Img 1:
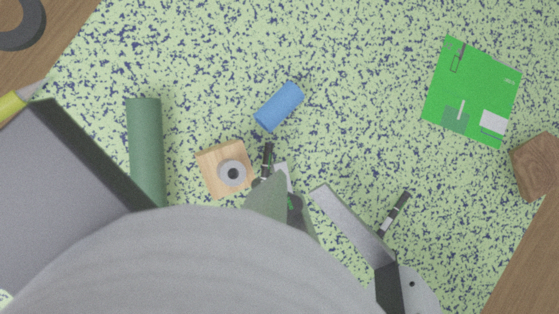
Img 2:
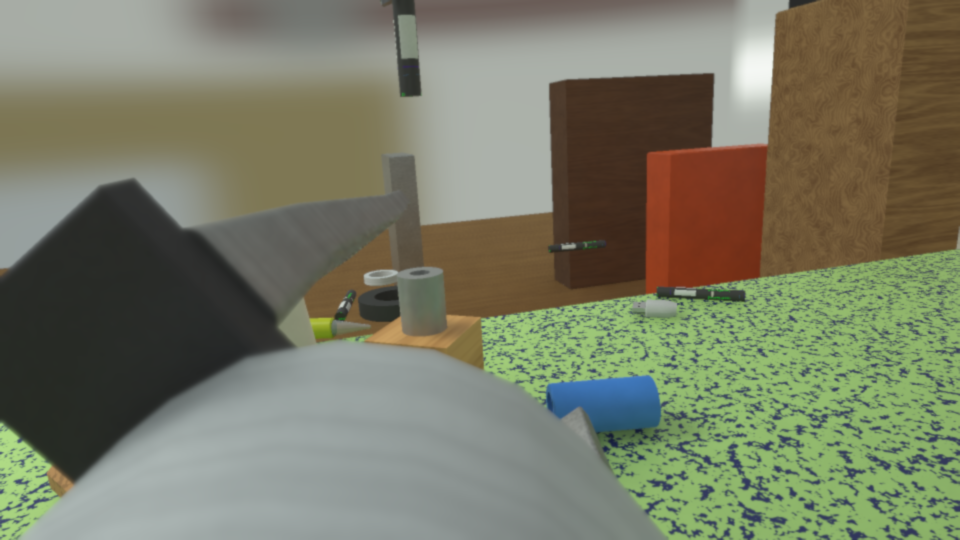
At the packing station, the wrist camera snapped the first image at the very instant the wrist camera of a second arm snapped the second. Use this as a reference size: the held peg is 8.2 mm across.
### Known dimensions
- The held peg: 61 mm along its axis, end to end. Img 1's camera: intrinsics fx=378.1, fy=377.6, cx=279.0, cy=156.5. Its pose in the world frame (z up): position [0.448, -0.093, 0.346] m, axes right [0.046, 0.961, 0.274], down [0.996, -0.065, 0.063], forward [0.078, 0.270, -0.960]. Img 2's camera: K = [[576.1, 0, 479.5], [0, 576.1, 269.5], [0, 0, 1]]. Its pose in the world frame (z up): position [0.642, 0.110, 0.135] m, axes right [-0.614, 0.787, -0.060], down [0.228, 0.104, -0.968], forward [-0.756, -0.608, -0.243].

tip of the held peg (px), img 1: x=258, y=185
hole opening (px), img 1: x=233, y=173
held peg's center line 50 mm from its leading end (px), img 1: x=285, y=200
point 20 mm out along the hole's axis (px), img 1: x=238, y=176
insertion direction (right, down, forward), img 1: [-0.27, -0.06, 0.96]
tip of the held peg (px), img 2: x=410, y=96
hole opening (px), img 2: x=419, y=272
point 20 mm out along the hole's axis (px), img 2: x=415, y=224
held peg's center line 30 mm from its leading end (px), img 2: x=404, y=10
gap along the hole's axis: 69 mm
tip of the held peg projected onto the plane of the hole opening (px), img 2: x=426, y=272
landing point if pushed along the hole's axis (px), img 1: x=236, y=172
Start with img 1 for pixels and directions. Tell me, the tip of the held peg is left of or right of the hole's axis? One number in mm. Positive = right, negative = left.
3
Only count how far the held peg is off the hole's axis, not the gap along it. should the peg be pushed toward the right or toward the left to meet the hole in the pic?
toward the left
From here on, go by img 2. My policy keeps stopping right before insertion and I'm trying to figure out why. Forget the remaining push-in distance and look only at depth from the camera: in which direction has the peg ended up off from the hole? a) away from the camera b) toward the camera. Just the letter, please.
b
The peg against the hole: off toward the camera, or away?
toward the camera
